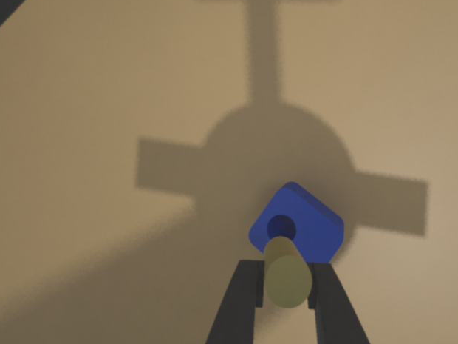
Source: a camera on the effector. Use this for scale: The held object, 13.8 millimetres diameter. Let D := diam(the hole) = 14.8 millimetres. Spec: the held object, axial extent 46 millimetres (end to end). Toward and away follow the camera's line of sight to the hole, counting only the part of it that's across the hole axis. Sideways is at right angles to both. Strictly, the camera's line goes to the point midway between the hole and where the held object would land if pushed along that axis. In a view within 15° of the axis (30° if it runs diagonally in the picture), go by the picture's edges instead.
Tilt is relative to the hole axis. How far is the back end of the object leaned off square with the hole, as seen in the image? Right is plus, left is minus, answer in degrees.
7°

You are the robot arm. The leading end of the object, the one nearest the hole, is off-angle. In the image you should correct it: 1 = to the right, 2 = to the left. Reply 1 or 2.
1

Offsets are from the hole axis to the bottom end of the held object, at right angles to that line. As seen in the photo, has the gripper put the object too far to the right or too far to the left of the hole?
It has put it too far to the right.

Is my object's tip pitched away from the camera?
Yes.

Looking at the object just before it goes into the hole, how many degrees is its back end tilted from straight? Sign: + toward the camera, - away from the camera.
+16°

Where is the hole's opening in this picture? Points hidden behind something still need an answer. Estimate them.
[281, 229]

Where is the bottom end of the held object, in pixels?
[280, 254]

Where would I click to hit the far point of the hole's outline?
[273, 242]

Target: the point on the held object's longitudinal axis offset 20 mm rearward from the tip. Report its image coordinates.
[283, 264]

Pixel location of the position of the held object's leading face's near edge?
[288, 238]

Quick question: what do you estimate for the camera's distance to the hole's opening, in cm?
19.5 cm

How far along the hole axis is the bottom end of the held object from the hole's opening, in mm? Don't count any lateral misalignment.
31 mm

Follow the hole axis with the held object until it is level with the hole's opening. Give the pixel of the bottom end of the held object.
[292, 232]
